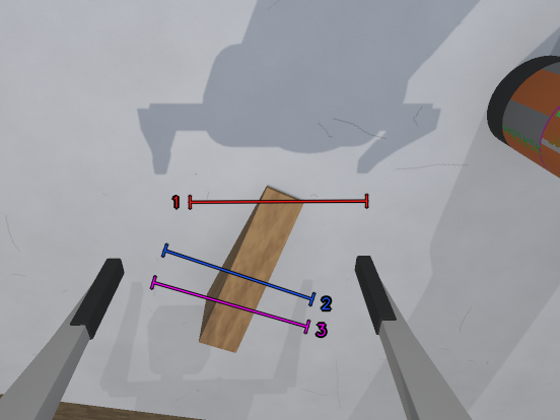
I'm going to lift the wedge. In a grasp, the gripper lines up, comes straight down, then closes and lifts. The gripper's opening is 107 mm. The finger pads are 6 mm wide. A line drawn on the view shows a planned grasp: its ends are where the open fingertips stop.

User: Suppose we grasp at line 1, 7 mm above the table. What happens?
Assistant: A finger catches its edge, and pushes it aside.
